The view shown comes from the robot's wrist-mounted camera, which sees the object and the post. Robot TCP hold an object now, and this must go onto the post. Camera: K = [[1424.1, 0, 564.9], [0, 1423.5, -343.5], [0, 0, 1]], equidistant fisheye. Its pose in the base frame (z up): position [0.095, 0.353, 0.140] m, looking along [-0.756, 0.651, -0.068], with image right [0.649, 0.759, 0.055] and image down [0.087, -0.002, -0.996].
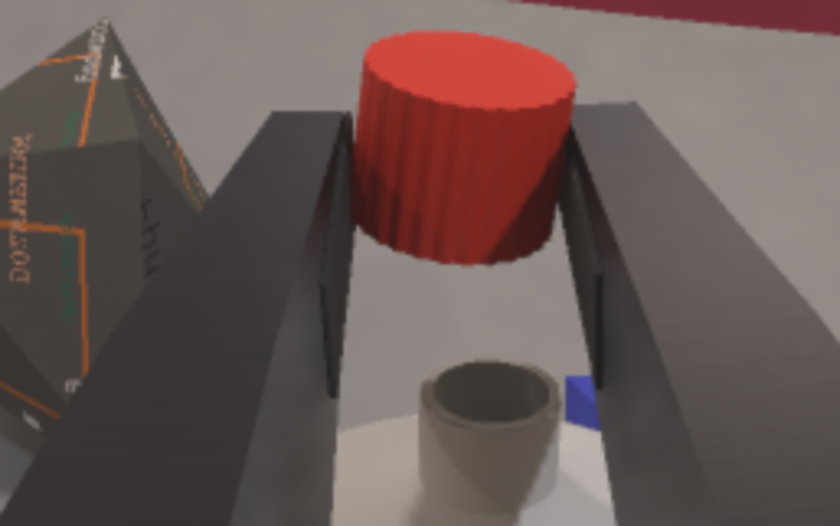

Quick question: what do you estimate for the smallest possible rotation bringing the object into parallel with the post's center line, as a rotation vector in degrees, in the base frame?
[4, -3, 0]
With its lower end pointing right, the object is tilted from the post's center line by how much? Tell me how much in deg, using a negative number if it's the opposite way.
-5.1
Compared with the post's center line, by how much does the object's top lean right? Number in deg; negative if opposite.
5.1
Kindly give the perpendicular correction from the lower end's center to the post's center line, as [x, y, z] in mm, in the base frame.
[4.4, 2.3, 0.0]
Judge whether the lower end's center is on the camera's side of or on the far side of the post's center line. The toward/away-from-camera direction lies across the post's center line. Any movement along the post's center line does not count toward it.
Far side
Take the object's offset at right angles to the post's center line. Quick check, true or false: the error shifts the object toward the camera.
False
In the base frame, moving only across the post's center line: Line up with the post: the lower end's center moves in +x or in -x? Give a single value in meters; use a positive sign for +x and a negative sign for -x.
0.0044
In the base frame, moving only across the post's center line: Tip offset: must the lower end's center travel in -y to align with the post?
No
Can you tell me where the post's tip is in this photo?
(491, 391)
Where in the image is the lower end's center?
(450, 216)
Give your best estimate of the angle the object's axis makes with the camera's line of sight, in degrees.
63.5 deg
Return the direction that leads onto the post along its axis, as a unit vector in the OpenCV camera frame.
[-0.06, 1.00, 0.07]
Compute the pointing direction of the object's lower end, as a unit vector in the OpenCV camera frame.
[-0.14, 0.99, 0.06]
